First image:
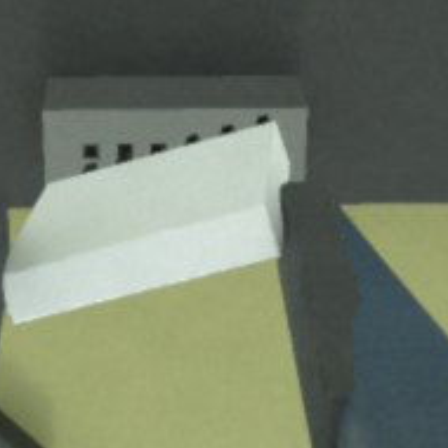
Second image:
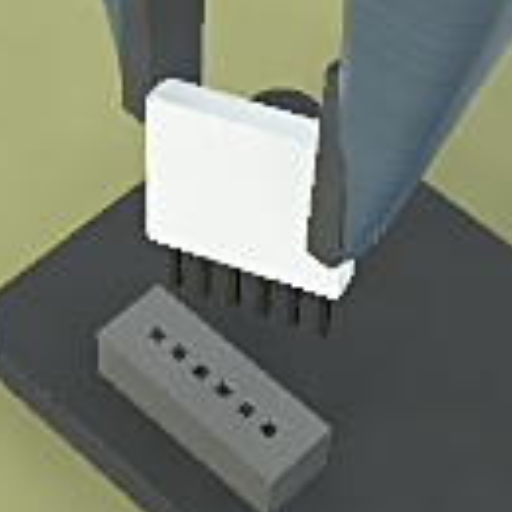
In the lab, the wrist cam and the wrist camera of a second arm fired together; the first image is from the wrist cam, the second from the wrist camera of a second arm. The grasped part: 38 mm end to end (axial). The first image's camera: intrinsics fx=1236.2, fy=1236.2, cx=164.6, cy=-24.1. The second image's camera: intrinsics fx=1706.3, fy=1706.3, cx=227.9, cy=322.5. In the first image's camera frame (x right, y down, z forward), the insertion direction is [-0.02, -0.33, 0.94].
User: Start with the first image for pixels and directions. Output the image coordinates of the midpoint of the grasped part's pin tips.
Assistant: (177, 144)
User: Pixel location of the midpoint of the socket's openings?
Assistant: (175, 151)
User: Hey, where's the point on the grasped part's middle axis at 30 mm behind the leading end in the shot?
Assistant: (145, 235)
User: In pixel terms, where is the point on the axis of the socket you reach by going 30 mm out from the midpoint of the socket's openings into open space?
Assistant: (181, 261)
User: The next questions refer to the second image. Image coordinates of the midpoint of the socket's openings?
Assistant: (212, 379)
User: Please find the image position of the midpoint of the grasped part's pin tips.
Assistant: (248, 308)
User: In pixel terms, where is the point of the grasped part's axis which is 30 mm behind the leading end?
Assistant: (252, 160)
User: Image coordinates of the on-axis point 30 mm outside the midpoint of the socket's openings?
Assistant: (218, 270)
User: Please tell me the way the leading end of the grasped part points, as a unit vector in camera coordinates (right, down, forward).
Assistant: [-0.01, 0.71, 0.70]
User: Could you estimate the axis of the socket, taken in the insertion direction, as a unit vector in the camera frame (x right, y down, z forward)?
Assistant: [-0.04, 0.56, 0.83]
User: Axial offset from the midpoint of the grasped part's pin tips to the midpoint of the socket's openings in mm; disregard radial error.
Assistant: 12.5 mm
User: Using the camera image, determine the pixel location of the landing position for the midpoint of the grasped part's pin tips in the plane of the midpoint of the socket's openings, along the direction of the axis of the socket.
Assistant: (244, 352)
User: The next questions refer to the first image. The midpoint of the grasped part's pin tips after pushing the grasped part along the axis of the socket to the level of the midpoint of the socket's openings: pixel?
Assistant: (174, 105)
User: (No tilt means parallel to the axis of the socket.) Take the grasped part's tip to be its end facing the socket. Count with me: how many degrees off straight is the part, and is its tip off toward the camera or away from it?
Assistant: 7 degrees, away from the camera.
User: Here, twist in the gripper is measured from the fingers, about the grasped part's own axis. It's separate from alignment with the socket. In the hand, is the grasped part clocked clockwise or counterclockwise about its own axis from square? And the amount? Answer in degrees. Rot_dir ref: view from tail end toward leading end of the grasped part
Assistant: counterclockwise, 19 degrees
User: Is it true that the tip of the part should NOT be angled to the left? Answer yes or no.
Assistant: no
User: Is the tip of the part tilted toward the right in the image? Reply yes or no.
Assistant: yes
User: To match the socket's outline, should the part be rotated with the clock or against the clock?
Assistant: with
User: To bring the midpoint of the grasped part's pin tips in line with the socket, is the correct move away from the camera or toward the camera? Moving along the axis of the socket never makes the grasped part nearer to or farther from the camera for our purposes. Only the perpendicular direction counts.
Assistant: away
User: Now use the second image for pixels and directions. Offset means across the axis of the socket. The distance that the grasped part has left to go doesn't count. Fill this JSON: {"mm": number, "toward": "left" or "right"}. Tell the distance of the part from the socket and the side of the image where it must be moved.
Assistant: {"mm": 4.9, "toward": "left"}
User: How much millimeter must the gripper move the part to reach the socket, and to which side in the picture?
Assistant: 4.9 mm to the left
